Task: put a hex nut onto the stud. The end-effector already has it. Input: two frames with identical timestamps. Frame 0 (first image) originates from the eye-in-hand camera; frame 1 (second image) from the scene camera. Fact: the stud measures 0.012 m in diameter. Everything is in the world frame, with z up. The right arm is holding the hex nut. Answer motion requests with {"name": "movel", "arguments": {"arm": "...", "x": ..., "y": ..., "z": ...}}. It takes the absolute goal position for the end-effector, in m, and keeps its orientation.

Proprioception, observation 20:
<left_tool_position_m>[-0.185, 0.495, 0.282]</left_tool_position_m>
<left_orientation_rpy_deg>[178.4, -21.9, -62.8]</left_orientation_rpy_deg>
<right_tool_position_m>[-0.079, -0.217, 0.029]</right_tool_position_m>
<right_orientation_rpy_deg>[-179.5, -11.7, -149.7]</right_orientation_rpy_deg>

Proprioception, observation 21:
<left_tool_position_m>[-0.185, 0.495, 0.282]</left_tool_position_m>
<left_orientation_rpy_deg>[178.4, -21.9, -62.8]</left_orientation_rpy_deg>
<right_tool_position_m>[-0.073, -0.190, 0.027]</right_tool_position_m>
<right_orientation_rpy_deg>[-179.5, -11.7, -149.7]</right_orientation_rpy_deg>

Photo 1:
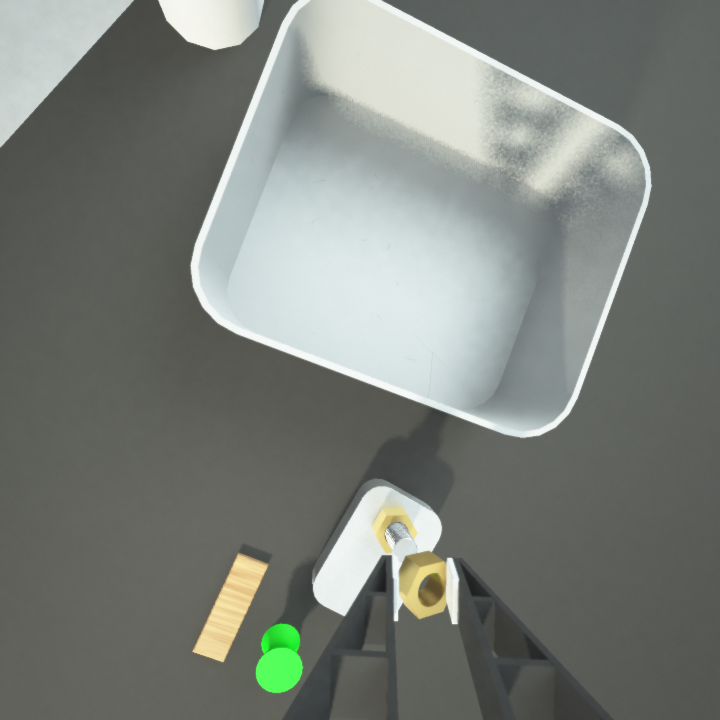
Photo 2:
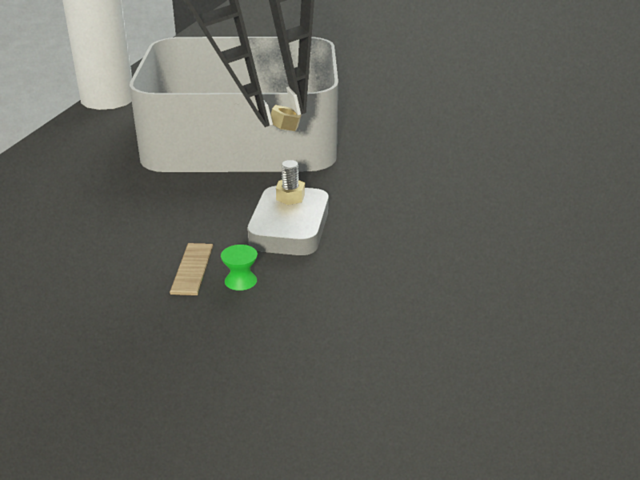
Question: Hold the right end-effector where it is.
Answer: {"name": "movel", "arguments": {"arm": "right", "x": -0.073, "y": -0.190, "z": 0.027}}

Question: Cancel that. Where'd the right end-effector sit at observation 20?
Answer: [-0.079, -0.217, 0.029]
